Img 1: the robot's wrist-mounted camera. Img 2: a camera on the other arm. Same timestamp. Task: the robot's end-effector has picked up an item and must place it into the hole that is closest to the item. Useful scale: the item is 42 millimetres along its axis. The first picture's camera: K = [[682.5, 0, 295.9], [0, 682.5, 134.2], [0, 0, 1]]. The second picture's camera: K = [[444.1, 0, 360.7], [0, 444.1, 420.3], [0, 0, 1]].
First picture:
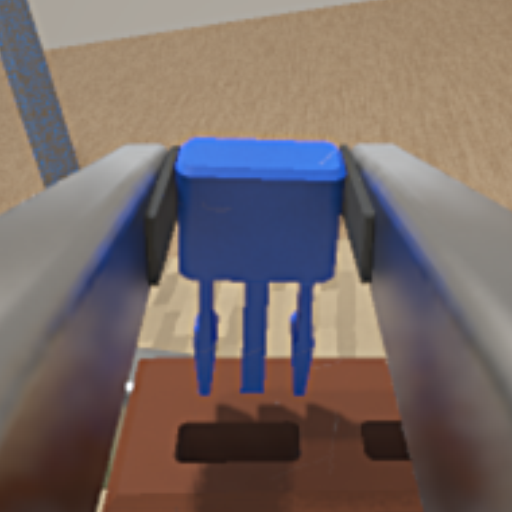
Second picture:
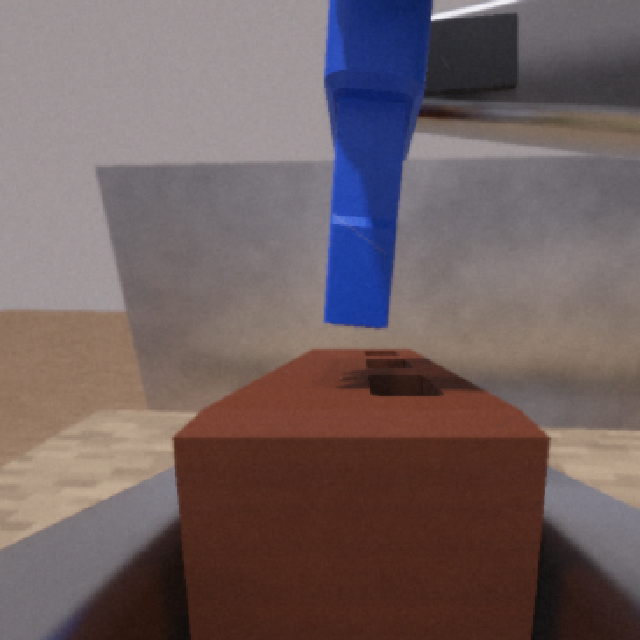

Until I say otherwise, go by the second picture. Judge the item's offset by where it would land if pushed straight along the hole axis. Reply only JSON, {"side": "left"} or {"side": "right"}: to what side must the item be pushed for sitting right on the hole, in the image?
{"side": "right"}
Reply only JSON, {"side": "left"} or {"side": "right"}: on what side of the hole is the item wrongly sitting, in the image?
{"side": "left"}
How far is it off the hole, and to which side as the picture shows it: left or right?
5.9 mm to the left
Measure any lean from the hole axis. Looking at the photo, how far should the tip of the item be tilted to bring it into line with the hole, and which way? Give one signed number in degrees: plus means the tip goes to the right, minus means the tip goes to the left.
4.7°
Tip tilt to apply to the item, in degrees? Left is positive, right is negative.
-4.7°
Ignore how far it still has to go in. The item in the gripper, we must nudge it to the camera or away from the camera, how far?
To the camera, 1.8 mm.
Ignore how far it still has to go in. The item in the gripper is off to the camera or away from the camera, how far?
Away from the camera, 1.8 mm.
